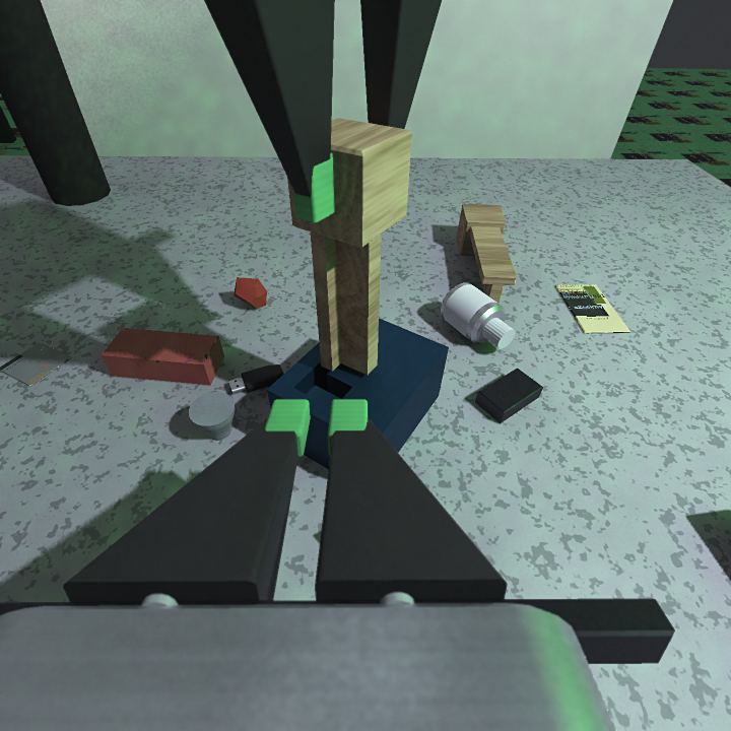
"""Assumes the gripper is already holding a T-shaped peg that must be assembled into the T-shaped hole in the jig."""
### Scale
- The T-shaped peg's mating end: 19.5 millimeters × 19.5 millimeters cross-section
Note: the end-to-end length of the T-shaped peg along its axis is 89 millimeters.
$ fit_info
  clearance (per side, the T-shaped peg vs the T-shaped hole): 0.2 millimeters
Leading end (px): [353, 362]
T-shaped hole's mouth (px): [327, 382]
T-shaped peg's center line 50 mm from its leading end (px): [351, 255]
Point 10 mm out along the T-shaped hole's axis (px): [326, 365]
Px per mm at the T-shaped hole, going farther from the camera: 1.8
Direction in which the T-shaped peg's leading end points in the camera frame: [-0.01, 0.75, 0.66]
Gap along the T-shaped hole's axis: 1.9 mm
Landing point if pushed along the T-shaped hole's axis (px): [353, 365]
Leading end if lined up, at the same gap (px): [327, 379]

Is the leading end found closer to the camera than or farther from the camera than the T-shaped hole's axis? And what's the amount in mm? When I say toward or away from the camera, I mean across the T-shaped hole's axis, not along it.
Farther, 9.8 mm

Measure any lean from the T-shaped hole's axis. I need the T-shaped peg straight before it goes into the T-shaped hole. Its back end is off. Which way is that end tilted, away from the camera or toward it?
Away from the camera.
